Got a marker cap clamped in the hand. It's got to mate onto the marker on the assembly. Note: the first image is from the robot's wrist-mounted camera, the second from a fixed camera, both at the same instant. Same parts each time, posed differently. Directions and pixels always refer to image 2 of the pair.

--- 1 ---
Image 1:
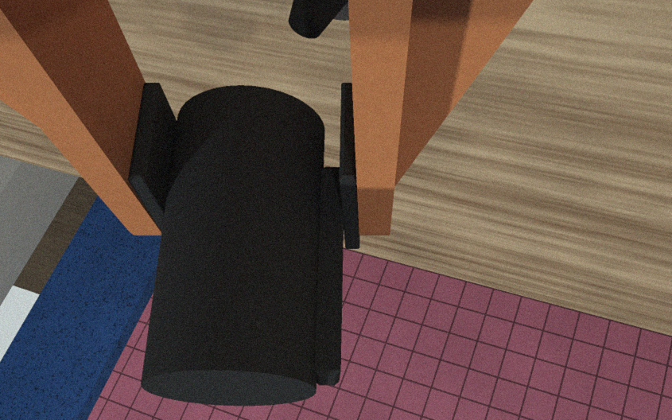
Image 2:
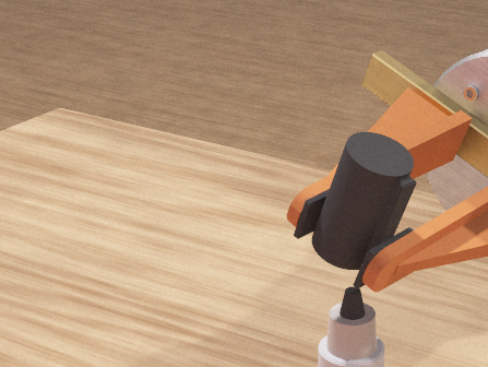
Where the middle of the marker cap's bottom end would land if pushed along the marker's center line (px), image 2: (342, 293)

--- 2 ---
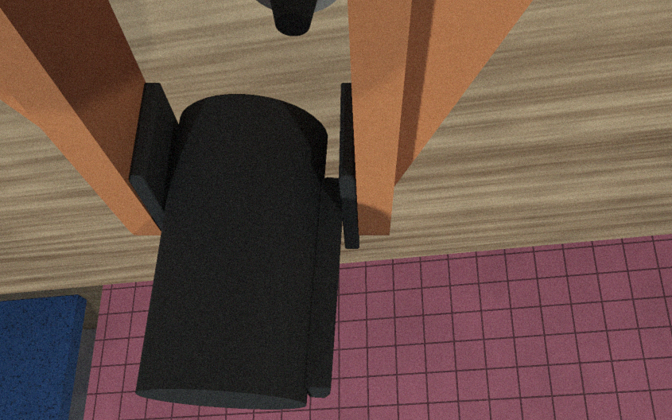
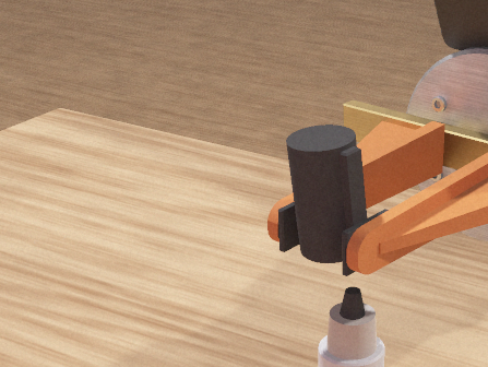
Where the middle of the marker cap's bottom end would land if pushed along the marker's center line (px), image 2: (332, 289)
